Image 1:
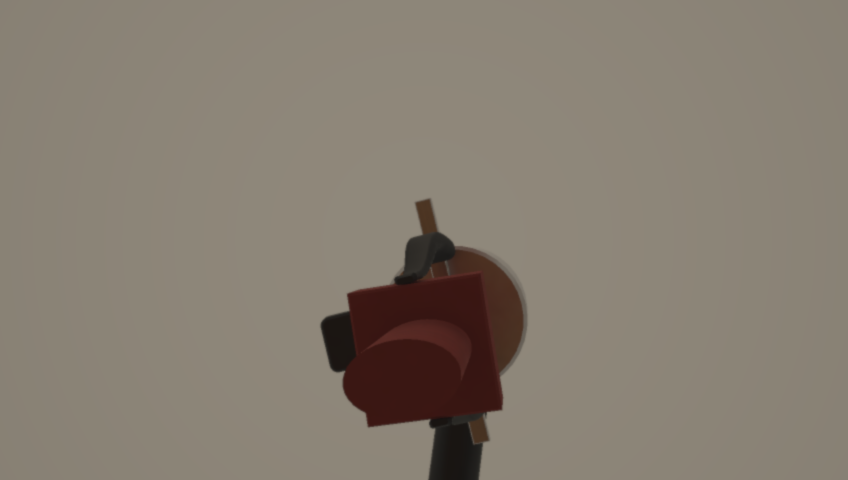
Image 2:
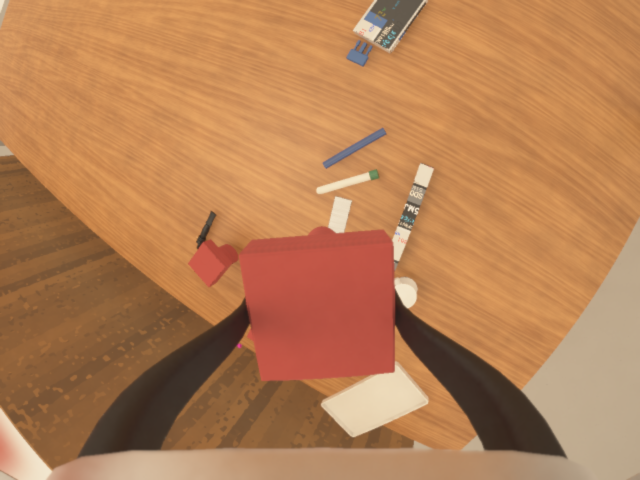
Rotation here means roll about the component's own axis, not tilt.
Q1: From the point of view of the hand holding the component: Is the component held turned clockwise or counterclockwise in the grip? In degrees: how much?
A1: 5° counterclockwise
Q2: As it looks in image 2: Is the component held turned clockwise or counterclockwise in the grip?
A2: counterclockwise
